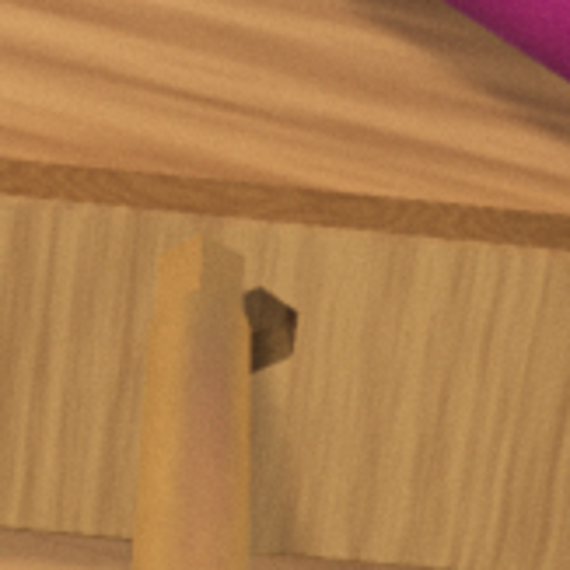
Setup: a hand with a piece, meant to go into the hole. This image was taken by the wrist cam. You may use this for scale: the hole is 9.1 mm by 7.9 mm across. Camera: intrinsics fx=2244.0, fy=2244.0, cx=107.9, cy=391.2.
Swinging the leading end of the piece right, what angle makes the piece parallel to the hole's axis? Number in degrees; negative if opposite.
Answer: -4
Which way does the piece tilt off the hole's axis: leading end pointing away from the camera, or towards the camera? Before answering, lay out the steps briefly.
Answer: If it were straight, the piece would be seen about 19° from end-on
It's seen about 32° from end-on
Its rear end leans 32 - 19 = 13° away from the camera, so its leading end points towards the camera
So: towards
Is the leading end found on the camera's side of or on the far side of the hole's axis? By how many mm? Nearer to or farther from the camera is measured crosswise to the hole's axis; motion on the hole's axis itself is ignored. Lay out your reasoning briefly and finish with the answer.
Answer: Leading end at x=201, y=272, hole at x=254, y=330
Gap along the axis ≈ 8.7 mm
Pushed straight in, it lands at x=198, y=242
Its miss has a component of 94.0 px towards the camera
Scale that way ≈ 10.03 px/mm
Offset = 94.0 / 10.03 = 9.4 mm
So: 9.4 mm to the camera's side
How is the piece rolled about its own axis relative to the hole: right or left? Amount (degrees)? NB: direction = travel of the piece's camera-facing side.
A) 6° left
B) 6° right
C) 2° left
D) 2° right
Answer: A
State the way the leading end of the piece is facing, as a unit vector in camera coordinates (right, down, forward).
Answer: [0.05, -0.57, 0.82]
